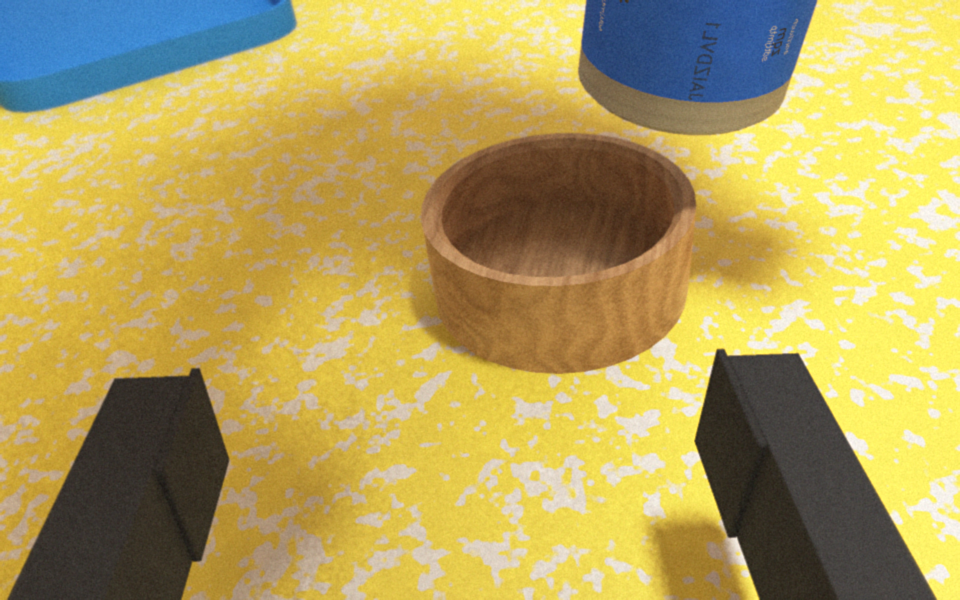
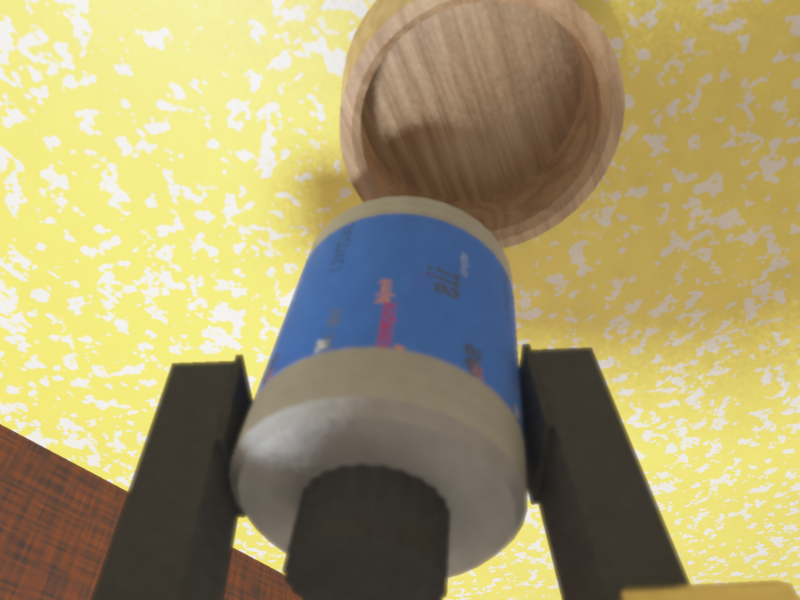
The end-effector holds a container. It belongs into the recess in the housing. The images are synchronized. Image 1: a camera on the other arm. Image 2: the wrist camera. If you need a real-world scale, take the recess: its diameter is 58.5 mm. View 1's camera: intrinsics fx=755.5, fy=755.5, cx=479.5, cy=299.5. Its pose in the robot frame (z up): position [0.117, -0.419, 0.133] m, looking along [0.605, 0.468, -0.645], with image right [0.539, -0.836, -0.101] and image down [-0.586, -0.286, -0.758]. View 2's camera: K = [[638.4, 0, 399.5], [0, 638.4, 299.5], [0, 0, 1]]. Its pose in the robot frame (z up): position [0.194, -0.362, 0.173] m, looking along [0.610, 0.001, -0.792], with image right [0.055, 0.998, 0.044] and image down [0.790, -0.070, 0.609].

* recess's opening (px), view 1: [555, 199]
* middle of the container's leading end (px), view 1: [678, 84]
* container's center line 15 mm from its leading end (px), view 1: [691, 24]
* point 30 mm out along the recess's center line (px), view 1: [550, 87]
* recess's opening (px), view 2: [481, 133]
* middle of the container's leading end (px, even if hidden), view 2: [408, 282]
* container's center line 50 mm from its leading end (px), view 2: [384, 449]
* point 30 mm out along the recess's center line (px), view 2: [502, 193]
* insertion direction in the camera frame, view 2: [-0.04, -0.61, 0.79]
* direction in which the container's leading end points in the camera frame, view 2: [0.10, -0.61, 0.79]
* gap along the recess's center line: 22 mm
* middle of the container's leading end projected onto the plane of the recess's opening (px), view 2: [404, 233]
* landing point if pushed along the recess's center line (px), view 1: [672, 164]
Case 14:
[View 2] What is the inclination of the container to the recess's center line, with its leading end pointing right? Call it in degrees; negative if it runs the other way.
8
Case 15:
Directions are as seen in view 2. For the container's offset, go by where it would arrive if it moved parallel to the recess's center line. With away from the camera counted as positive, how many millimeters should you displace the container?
-23 mm
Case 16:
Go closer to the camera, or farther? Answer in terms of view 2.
Closer.
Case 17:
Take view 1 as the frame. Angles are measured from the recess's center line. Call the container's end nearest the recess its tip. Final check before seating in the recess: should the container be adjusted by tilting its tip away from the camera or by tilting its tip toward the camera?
It should be adjusted by tilting its tip 3° toward the camera.
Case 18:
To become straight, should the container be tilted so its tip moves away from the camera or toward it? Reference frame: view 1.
It should be tilted so its tip moves toward the camera.
